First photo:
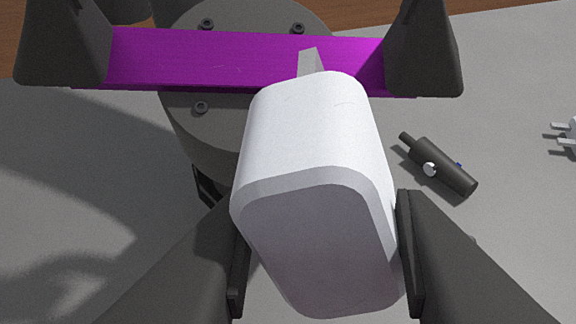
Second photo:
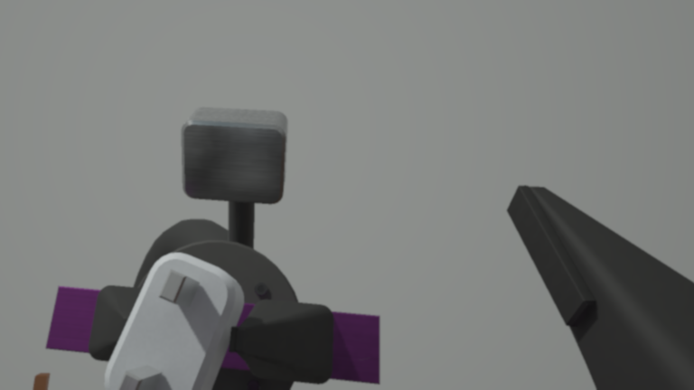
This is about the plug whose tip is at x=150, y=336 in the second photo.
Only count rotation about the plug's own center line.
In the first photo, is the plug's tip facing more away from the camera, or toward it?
away

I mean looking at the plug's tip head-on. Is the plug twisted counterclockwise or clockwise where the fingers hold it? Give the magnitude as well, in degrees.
17.1° clockwise
